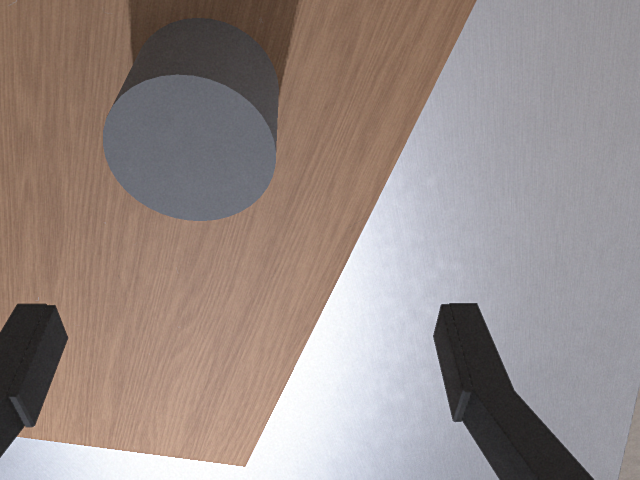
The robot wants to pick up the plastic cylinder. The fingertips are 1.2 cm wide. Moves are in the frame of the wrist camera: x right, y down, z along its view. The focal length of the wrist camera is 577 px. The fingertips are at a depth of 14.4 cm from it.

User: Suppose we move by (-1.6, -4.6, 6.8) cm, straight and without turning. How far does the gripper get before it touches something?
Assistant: All the way

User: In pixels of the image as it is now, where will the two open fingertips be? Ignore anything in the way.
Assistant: (101, 167) and (355, 169)

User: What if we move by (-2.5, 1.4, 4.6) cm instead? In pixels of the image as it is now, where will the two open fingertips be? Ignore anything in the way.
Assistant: (48, 344) and (333, 343)

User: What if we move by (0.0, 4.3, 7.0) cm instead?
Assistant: (147, 412) and (398, 409)
